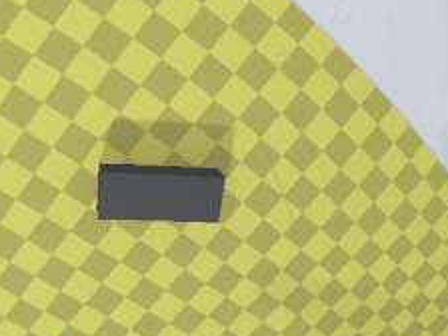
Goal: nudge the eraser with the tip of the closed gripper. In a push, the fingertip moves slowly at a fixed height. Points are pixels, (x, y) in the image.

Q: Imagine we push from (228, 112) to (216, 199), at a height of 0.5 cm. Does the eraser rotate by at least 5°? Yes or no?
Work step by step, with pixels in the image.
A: In the image, it goes mostly down.
The center of mass is at (159, 193).
The push's line passes right of the center of mass.
Pushing down, right of the center of mass, turns it clockwise.
Answer: Yes
